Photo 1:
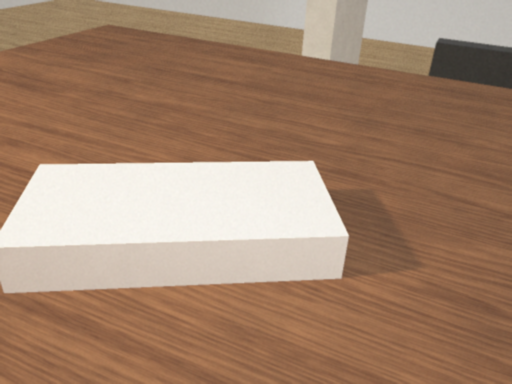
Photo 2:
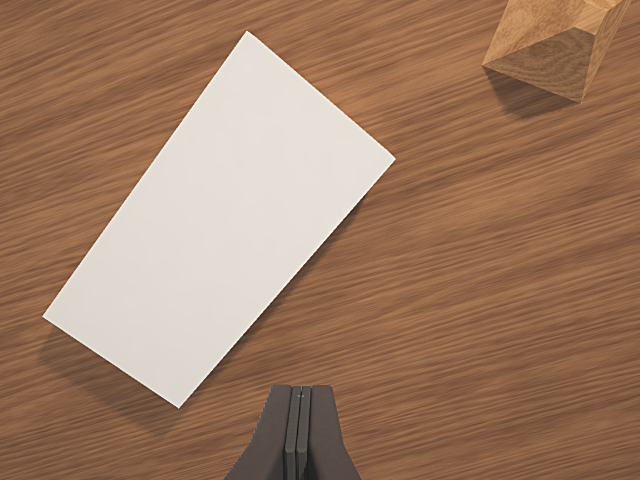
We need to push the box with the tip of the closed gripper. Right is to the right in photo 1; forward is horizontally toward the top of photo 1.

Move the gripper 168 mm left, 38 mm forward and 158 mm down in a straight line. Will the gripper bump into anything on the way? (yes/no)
no
